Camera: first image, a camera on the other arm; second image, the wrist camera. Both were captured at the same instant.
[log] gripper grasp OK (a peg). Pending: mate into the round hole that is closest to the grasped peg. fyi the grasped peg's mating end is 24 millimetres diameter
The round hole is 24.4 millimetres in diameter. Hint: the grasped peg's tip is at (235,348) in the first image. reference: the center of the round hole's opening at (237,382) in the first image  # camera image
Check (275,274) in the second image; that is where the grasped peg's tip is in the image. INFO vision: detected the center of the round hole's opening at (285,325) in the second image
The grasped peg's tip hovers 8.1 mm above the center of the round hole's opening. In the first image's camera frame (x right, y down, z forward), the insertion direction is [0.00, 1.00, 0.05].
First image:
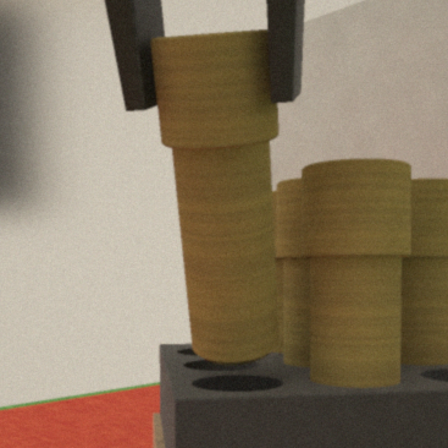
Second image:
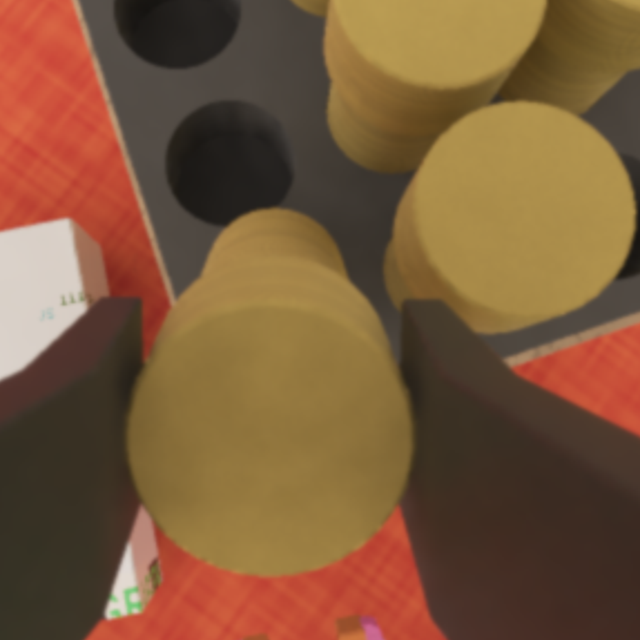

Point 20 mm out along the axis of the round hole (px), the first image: (237,306)
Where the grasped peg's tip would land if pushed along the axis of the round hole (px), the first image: (236,377)
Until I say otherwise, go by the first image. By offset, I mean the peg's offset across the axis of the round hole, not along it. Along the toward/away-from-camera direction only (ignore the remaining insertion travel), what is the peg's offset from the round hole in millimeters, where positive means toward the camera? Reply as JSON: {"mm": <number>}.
{"mm": -8}
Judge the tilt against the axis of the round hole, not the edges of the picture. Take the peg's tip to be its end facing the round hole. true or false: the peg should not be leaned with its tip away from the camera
true
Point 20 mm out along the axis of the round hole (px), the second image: (286,314)
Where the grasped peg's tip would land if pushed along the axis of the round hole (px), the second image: (275,280)
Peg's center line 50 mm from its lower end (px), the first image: (222,166)
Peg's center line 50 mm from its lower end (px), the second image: (272,355)
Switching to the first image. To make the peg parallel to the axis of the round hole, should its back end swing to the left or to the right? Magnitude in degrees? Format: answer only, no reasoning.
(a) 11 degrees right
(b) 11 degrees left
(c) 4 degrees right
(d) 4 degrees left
c
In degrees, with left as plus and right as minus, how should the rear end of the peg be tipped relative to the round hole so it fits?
-4°
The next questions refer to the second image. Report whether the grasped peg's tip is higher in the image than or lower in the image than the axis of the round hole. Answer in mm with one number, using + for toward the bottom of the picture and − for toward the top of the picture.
-8
